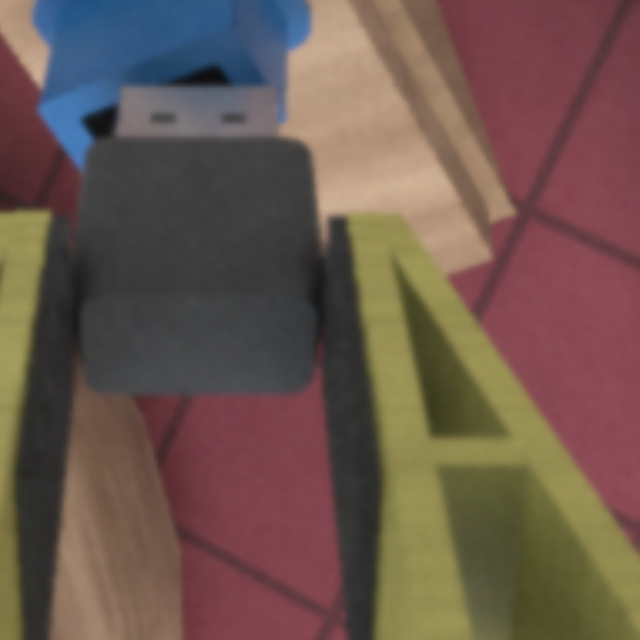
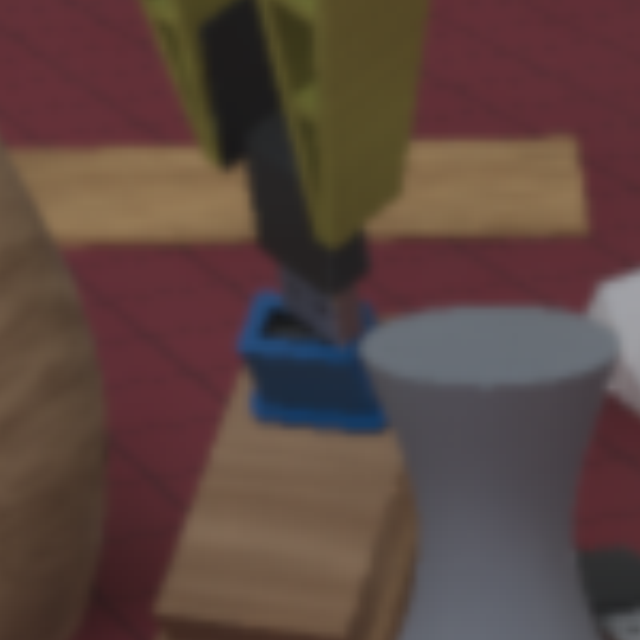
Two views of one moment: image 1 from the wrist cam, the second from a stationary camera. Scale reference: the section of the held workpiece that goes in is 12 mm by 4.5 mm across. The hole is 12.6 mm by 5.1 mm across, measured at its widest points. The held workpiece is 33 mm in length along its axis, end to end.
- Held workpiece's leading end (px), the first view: (198, 111)
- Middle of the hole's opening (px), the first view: (162, 113)
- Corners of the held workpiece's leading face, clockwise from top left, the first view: (120, 85), (276, 85), (275, 136), (121, 136)
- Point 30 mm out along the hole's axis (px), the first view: (134, 381)
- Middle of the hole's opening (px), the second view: (303, 326)
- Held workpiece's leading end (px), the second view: (323, 318)
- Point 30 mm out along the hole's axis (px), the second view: (244, 193)
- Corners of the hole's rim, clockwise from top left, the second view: (268, 307), (350, 315), (340, 345), (257, 337)
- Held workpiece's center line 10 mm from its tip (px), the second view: (315, 267)
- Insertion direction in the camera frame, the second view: [0.26, 0.75, 0.60]
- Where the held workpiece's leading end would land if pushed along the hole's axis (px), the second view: (327, 327)
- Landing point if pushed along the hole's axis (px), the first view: (199, 95)
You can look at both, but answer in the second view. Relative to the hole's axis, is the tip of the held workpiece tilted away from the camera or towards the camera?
Towards
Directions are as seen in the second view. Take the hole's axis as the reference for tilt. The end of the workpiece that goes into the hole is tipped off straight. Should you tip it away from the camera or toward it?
away
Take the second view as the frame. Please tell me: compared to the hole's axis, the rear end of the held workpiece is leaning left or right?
Right
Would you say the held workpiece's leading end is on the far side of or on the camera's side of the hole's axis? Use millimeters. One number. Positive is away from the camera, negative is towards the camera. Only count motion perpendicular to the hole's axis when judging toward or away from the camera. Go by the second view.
-1.9
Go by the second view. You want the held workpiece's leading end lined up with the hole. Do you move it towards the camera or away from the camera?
Away
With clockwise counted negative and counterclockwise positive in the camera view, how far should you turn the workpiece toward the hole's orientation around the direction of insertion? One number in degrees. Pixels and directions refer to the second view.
+28°
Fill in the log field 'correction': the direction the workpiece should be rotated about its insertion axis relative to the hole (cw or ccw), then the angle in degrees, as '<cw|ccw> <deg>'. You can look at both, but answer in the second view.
ccw 28
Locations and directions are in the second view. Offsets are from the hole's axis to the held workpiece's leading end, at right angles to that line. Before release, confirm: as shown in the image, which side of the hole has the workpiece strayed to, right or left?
Right
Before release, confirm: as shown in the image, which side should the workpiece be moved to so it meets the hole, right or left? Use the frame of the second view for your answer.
Left
